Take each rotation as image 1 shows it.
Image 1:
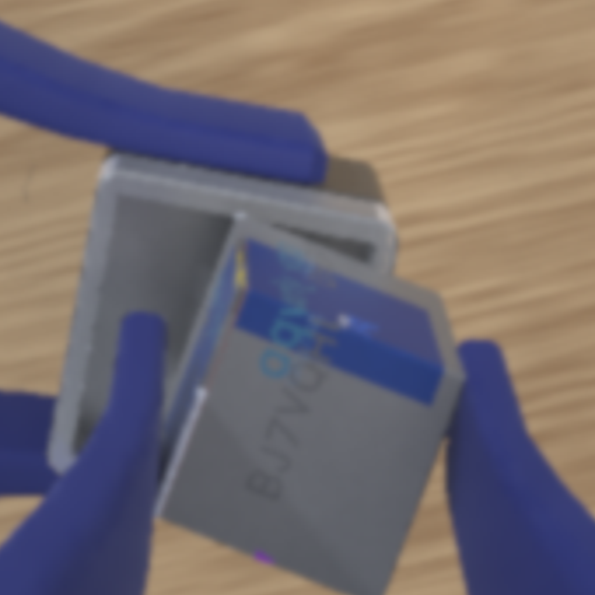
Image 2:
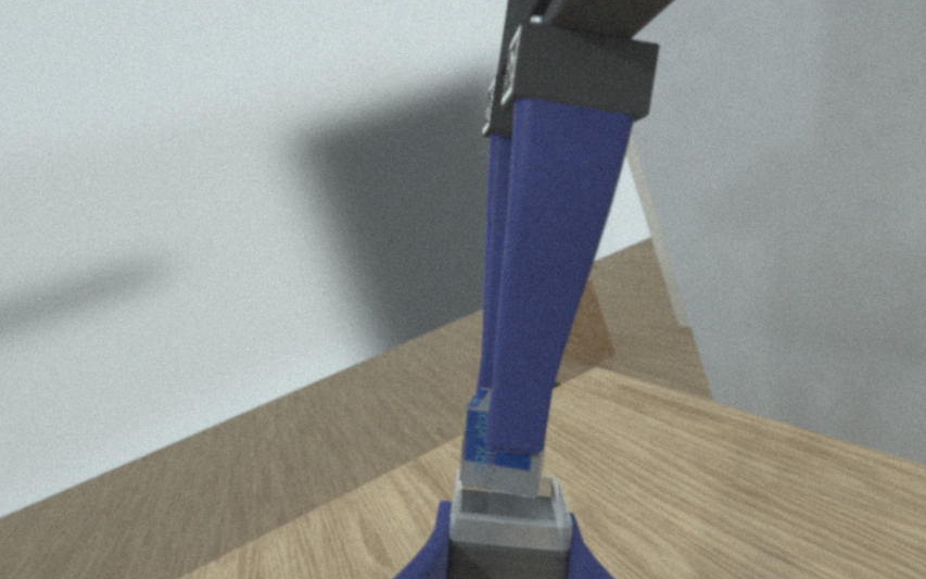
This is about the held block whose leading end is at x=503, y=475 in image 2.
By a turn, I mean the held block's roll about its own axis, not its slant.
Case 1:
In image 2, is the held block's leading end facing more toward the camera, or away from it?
away
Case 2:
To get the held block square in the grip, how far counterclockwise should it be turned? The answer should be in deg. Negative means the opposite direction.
17
